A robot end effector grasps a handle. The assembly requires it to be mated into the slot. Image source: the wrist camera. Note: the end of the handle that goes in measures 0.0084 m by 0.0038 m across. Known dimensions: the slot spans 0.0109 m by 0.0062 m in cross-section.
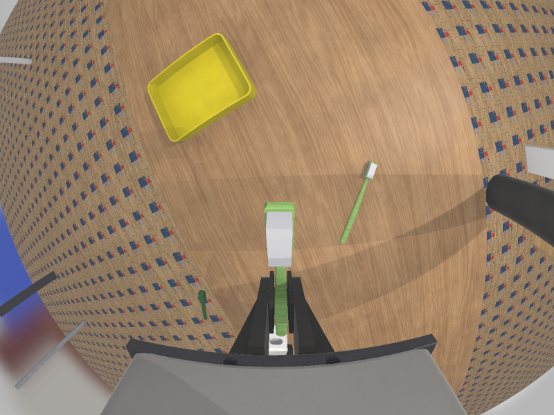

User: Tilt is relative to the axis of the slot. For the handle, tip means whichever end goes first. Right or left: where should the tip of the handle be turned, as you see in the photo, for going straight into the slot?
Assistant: left

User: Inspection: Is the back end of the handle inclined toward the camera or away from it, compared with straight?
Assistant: The back end is inclined 6° toward the camera.

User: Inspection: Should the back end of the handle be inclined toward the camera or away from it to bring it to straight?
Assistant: The back end should be inclined 6° away from the camera.

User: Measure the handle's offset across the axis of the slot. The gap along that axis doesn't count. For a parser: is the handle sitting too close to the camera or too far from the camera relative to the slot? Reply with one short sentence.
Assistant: It is too far from the camera.

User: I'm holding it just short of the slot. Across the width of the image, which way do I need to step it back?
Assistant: To the left.

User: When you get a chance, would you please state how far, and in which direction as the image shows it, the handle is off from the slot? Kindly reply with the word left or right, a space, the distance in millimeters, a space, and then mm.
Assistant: right 2.7 mm
